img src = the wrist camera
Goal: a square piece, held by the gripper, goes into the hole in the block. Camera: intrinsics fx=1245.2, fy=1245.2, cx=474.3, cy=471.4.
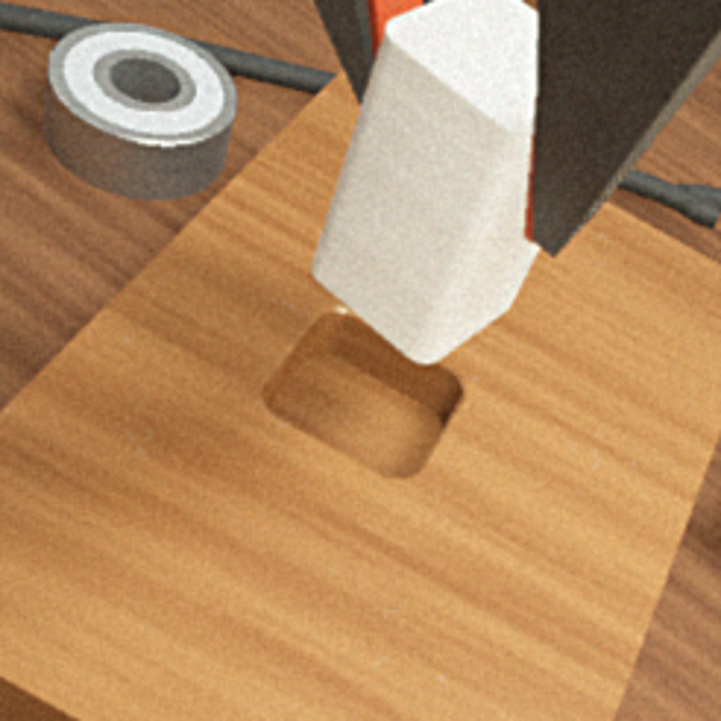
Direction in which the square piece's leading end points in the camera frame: [-0.32, 0.58, 0.75]
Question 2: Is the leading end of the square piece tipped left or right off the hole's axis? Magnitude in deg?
0°
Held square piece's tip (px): [413, 284]
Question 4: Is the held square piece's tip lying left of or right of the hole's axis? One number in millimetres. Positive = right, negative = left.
0
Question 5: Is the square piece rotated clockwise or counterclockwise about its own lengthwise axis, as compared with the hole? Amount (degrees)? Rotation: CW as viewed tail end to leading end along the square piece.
15° clockwise
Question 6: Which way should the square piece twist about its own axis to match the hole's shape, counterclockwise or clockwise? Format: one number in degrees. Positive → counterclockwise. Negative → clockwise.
15
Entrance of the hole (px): [367, 389]
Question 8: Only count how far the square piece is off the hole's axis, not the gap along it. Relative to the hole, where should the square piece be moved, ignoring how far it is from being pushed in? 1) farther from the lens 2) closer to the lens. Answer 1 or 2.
2
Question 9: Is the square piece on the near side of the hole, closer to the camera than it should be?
No
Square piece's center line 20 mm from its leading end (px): [465, 156]
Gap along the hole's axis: 17 mm
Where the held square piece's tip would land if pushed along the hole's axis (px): [376, 376]
